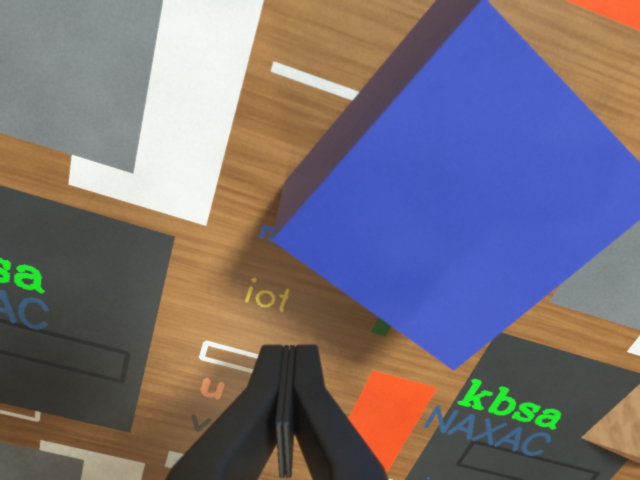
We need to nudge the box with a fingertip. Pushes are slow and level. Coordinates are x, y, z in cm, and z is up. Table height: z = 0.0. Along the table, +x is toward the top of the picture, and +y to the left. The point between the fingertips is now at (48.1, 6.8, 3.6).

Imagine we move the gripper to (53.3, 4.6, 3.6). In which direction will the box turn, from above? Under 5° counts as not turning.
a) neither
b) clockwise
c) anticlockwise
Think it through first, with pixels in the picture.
The push goes from (290, 370) to (378, 204).
In the picture, it goes mostly up.
The center of mass is at (445, 187). Projected to the push's height, it's at (458, 207).
The push's line passes left of the center of mass.
Pushing up, left of the center of mass, turns it clockwise.
Answer: b
